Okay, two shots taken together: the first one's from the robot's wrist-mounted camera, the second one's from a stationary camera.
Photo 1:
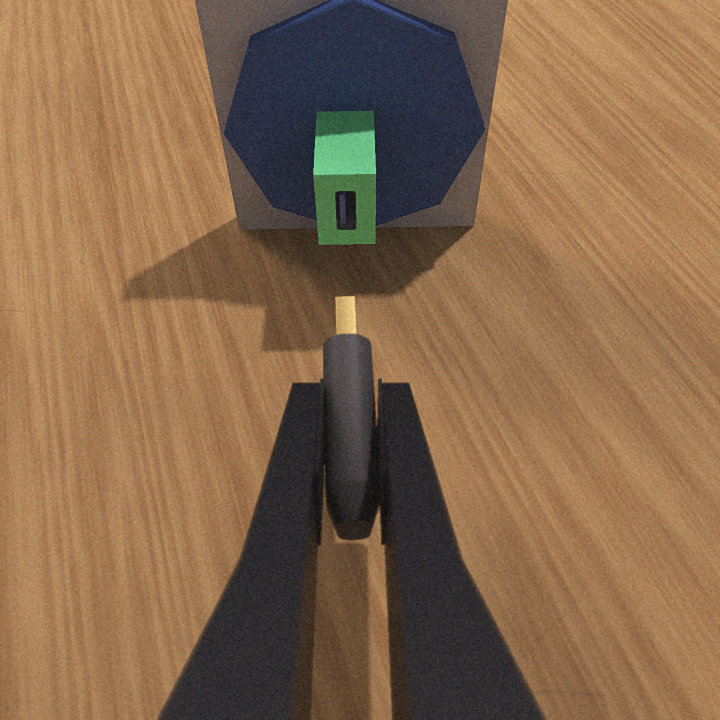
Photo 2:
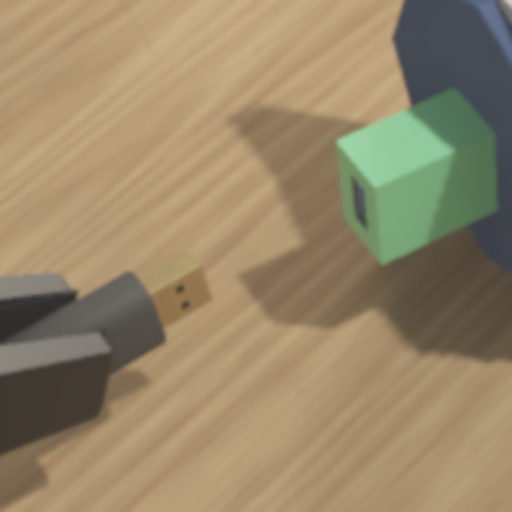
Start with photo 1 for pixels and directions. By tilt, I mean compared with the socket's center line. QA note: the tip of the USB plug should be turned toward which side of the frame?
Right
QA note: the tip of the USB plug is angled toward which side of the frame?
Left
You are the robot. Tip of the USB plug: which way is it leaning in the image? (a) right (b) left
b
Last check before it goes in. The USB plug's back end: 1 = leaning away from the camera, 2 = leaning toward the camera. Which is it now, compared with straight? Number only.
1
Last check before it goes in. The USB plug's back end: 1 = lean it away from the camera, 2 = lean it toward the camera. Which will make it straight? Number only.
2
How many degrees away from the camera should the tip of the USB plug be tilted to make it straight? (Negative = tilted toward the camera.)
6°
